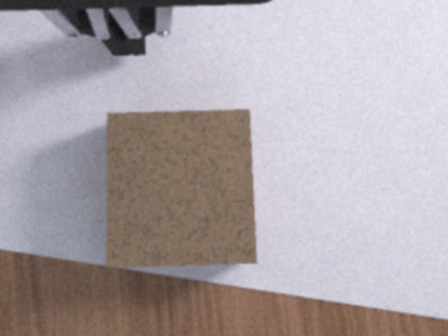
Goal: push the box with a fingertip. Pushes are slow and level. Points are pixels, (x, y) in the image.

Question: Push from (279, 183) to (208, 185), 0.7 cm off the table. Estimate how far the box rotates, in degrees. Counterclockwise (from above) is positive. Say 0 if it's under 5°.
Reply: 0
